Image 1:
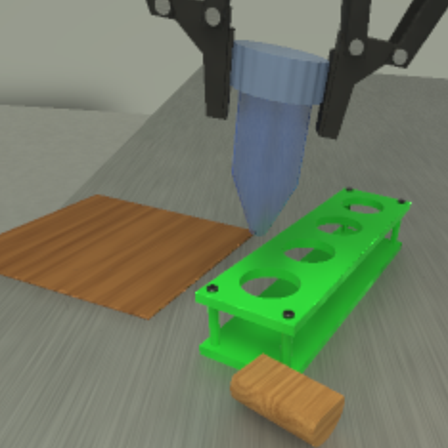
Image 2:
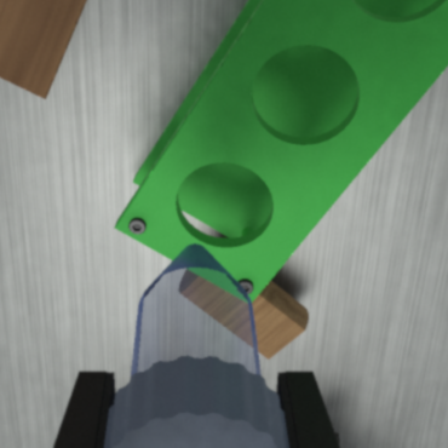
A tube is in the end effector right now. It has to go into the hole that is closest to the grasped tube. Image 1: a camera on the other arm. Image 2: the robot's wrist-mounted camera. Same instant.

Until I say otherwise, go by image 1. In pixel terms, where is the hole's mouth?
[270, 282]

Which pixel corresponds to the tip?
[257, 232]

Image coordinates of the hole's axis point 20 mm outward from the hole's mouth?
[271, 242]

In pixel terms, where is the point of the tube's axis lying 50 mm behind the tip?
[274, 107]

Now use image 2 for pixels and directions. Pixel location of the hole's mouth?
[224, 206]

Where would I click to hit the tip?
[194, 254]

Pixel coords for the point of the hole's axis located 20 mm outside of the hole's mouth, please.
[219, 243]

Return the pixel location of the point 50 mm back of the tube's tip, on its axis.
[196, 401]

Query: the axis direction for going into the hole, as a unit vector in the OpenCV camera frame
[0.11, -0.42, 0.90]

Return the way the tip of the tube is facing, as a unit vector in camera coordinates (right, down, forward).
[0.00, -0.44, 0.90]

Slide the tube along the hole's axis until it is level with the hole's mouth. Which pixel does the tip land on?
[203, 206]

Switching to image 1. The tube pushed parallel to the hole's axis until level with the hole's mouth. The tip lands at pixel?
[257, 282]

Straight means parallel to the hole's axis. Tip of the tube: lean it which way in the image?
Right

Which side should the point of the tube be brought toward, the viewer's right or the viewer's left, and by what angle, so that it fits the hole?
The viewer's right, 6°

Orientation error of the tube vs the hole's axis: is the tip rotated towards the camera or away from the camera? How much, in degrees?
Away, 1°
